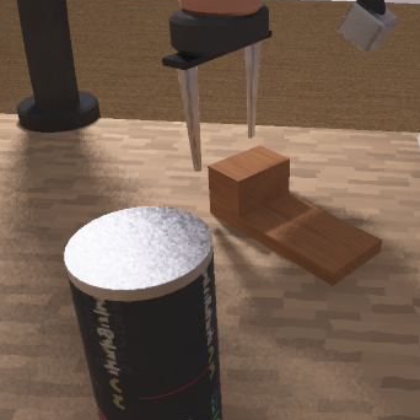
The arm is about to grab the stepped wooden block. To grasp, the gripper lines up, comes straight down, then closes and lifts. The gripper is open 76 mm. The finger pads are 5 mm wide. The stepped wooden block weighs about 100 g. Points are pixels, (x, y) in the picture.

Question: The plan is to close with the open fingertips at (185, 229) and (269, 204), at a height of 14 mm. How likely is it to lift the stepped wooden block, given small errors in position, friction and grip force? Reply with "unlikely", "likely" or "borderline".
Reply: unlikely
